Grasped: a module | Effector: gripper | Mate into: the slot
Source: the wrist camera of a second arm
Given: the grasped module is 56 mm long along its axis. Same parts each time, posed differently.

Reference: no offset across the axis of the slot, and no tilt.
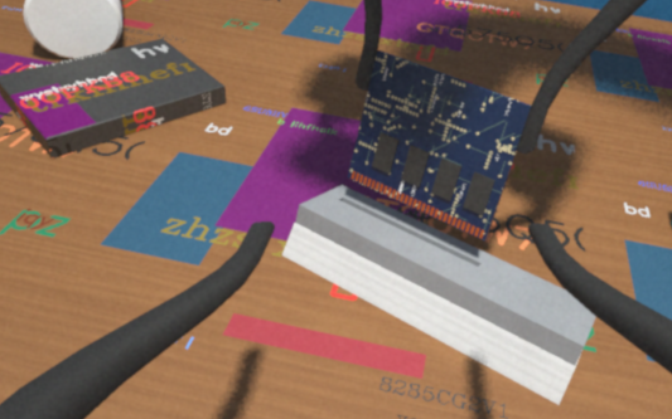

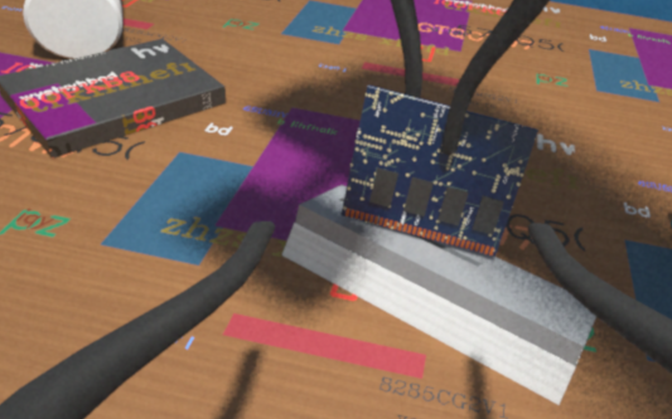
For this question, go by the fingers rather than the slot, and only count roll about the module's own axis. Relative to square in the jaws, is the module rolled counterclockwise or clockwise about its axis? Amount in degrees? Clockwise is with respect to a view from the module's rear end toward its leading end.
26.3° counterclockwise
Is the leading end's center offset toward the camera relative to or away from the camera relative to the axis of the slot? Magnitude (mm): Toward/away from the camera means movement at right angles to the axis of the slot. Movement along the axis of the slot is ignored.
4.9 mm toward
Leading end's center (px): (417, 235)
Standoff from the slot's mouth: 1.7 mm

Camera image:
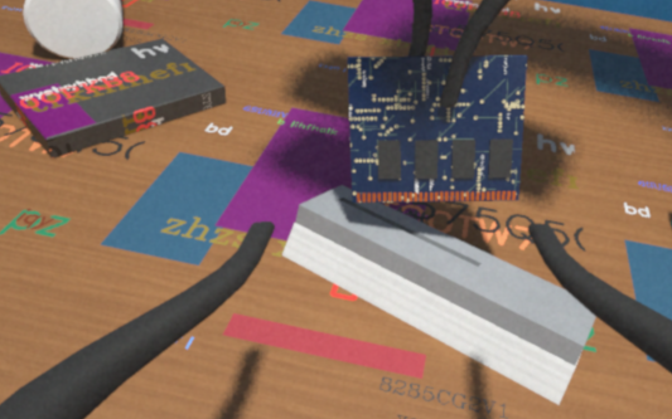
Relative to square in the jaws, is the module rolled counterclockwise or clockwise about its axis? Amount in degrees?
28.9° counterclockwise
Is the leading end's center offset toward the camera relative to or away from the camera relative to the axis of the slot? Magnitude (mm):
8.3 mm toward
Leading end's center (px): (435, 201)
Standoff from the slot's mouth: 19.9 mm

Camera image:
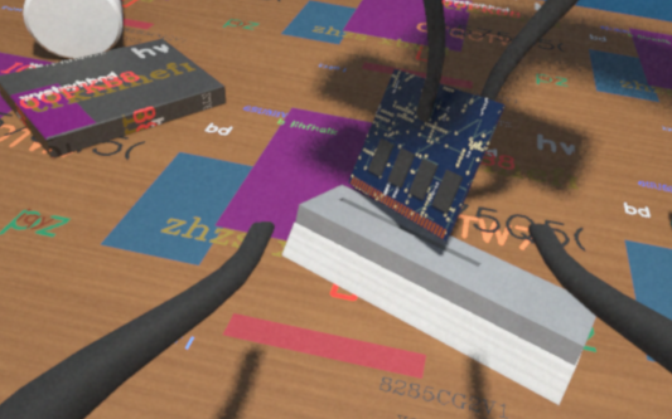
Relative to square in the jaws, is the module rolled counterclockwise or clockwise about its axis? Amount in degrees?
24.4° clockwise
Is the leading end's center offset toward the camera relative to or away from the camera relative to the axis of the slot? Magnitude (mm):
4.1 mm away
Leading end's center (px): (393, 209)
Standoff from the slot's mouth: 5.3 mm

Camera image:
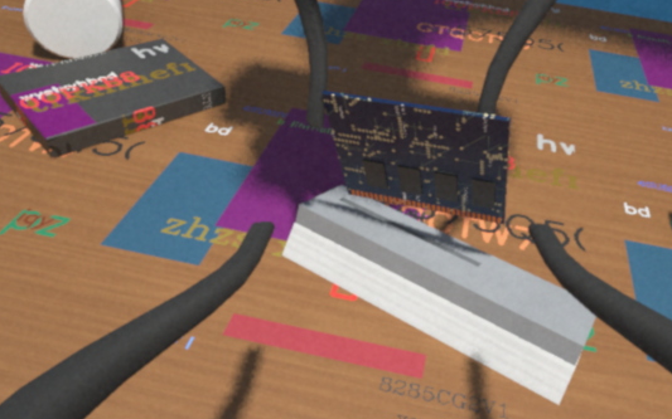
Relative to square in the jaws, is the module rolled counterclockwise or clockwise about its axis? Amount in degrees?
7.1° clockwise
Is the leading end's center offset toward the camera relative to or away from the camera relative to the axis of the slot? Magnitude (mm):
4.5 mm toward
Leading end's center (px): (424, 207)
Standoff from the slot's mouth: 14.1 mm

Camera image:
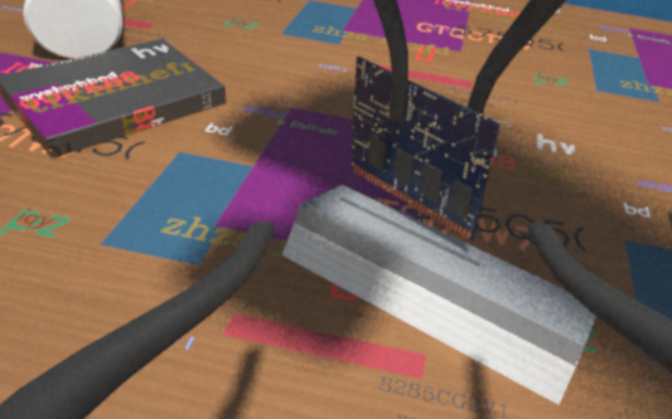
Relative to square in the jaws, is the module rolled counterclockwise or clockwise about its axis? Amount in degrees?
12.9° clockwise
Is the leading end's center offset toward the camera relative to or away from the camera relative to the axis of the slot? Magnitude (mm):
7.8 mm away
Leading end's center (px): (408, 202)
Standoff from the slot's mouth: 8.7 mm

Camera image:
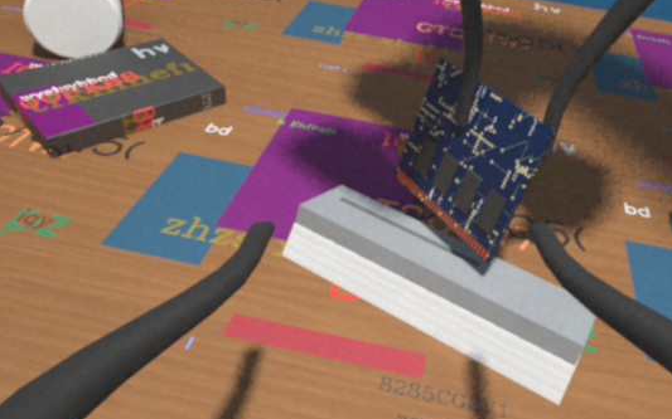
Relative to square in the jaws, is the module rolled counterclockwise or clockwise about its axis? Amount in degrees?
10.3° clockwise
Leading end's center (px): (437, 215)
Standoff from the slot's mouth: 10.3 mm
